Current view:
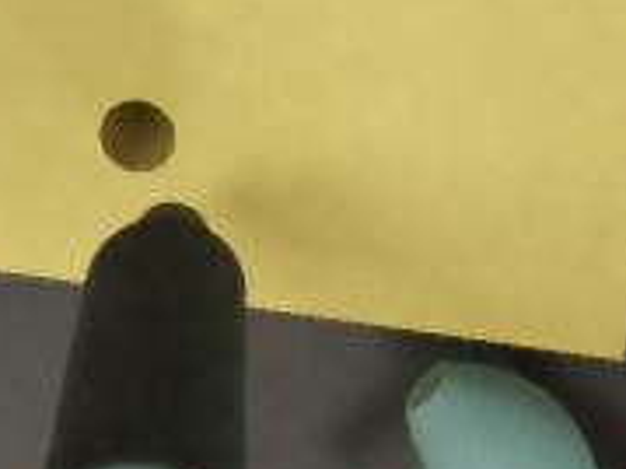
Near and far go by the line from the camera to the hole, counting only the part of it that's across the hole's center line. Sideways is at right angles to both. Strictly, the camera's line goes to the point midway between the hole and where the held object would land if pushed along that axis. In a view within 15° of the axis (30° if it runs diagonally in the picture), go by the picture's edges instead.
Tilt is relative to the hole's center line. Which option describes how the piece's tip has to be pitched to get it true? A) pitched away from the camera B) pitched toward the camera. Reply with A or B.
B
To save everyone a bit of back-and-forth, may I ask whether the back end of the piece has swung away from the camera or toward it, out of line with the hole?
Toward
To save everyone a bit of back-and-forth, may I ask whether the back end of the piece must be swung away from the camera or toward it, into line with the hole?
Away
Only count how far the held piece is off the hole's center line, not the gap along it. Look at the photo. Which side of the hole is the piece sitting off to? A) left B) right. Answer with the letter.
B
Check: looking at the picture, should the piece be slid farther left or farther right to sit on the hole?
Farther left
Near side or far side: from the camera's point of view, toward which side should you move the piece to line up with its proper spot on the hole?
Near side
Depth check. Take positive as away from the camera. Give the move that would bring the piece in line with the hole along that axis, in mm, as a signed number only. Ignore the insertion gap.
-1.3
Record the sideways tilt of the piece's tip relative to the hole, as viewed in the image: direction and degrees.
Left, 5°
